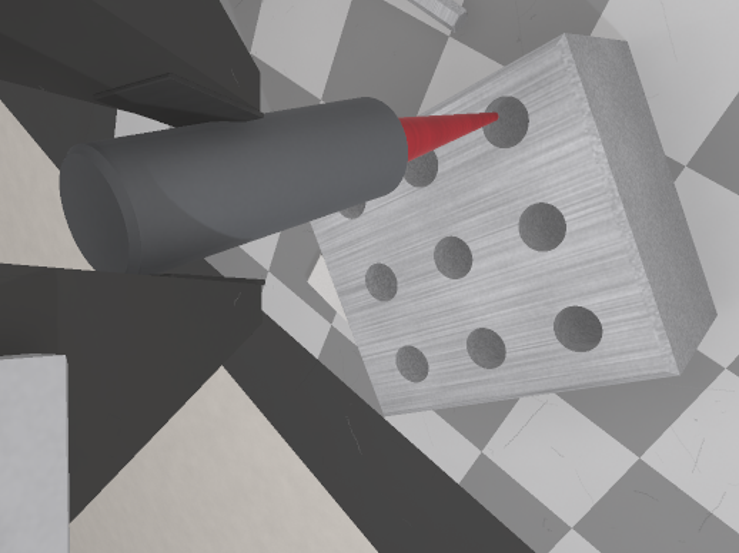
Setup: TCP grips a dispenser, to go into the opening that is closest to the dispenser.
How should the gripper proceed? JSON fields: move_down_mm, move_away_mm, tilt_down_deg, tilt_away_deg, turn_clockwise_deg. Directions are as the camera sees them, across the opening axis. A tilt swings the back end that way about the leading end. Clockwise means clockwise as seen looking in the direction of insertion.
{"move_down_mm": 1.6, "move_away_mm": -2.1, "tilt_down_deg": -4, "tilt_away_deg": -4, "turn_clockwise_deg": 0}
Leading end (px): [494, 116]
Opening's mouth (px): [505, 122]
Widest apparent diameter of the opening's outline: 53 px
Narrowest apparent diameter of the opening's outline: 46 px
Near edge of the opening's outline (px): [528, 119]
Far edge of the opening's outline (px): [482, 125]
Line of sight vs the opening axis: 25 degrees
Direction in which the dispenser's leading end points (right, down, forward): [0.65, -0.35, 0.67]
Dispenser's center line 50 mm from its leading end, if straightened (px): [365, 131]
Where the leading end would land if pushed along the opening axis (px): [496, 116]
